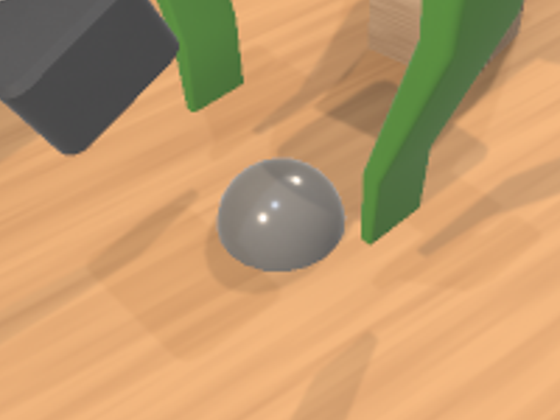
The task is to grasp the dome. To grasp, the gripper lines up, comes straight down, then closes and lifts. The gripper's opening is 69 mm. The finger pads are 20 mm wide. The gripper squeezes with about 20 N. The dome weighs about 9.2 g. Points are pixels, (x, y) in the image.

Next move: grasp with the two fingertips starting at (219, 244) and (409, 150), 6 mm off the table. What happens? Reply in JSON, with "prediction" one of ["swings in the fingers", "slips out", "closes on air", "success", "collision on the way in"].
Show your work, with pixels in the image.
Way in: clear.
The fingers overlap it by 14 mm from their tips.
Width at the pads: 36 mm
Once gripped, the pads press on it about 20° from head-on.
Weight: about 9.2 g
Center of mass: (280, 205), 1 mm horizontally from the middle of where it's gripped
The pads can hold that.
Answer: {"prediction": "success"}
